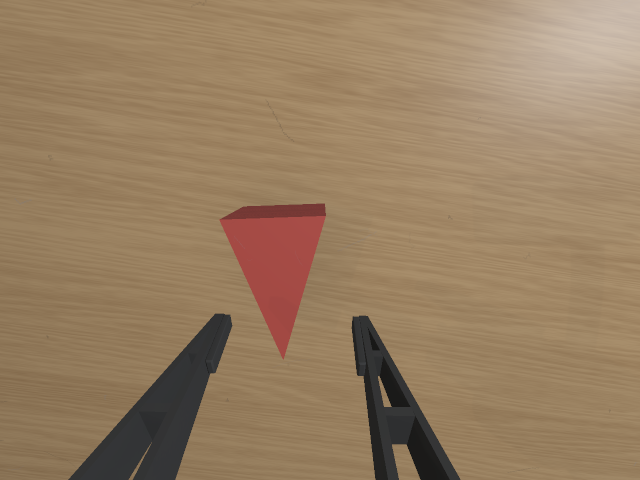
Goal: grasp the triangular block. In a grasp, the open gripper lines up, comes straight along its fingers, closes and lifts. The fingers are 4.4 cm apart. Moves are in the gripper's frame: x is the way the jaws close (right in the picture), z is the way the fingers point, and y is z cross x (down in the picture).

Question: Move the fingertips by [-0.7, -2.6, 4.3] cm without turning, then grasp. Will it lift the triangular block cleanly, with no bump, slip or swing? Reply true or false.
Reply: false

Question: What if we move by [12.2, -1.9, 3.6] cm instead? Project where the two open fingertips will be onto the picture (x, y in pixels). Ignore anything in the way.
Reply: [524, 232] and [624, 234]

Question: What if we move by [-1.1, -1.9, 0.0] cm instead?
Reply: [190, 276] and [321, 278]

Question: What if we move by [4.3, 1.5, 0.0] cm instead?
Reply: [346, 349] and [460, 351]

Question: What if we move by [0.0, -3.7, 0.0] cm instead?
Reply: [215, 230] and [359, 232]

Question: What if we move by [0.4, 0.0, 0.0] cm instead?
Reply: [241, 319] and [361, 321]

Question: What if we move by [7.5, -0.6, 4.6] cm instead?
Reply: [407, 244] and [497, 246]

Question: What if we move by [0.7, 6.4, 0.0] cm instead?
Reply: [263, 420] and [357, 422]

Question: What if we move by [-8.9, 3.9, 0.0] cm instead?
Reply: [36, 383] and [138, 384]
